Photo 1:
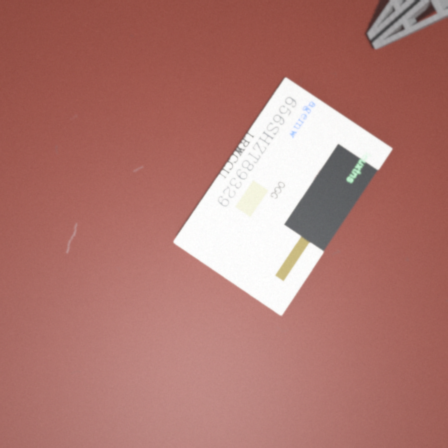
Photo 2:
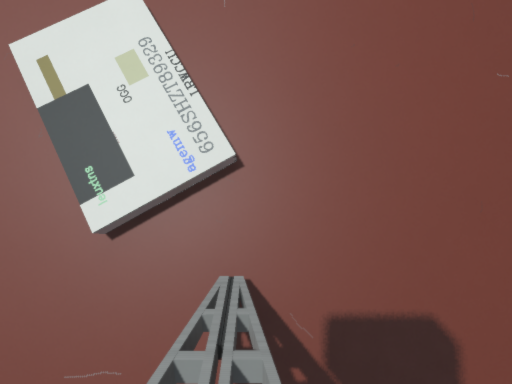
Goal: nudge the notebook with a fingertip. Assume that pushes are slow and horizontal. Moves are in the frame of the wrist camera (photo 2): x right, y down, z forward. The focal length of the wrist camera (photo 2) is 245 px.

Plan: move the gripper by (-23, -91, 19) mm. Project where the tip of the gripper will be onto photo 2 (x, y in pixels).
(195, 117)

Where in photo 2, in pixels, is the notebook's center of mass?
(121, 102)

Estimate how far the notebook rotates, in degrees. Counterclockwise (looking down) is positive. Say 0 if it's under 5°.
17
